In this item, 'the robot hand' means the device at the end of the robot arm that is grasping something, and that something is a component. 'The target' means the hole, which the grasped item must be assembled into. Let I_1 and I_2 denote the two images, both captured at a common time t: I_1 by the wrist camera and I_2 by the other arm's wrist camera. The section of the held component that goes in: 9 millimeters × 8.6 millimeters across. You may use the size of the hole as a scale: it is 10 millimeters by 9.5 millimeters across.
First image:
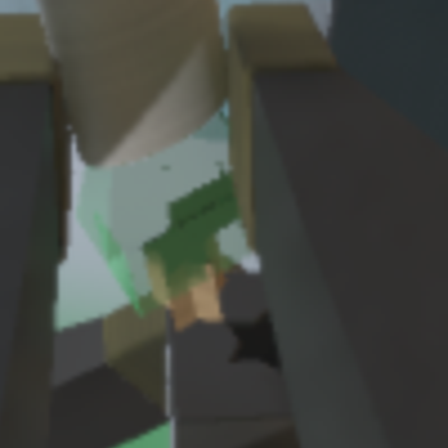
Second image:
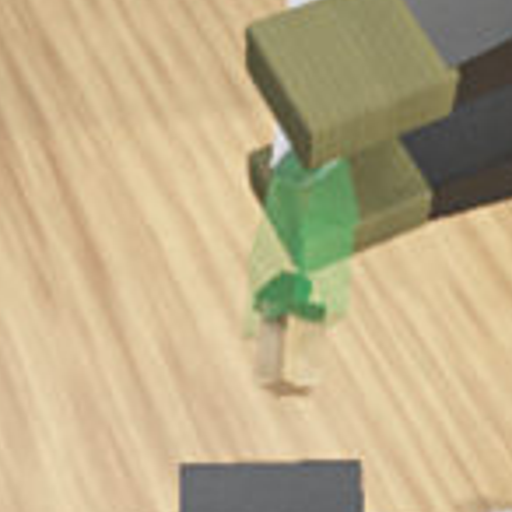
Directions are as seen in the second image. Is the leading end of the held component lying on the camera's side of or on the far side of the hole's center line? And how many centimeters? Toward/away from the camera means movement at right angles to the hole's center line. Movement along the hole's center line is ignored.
0.91 cm to the camera's side

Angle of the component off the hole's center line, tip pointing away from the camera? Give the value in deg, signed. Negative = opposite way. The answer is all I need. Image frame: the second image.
7

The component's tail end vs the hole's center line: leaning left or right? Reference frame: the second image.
Right

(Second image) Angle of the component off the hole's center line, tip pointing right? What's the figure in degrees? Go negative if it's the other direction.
-7

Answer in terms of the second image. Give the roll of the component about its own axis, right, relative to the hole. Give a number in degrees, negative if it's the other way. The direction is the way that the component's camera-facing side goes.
26
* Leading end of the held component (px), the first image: (192, 301)
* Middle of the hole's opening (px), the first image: (263, 339)
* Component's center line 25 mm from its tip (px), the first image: (167, 176)
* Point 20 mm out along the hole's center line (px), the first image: (267, 233)
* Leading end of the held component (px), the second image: (288, 389)
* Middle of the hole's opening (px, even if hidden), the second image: (270, 493)
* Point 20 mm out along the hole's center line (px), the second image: (265, 365)
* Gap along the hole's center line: 1.15 cm
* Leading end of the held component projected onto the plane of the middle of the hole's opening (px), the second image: (291, 468)
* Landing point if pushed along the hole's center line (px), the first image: (193, 360)
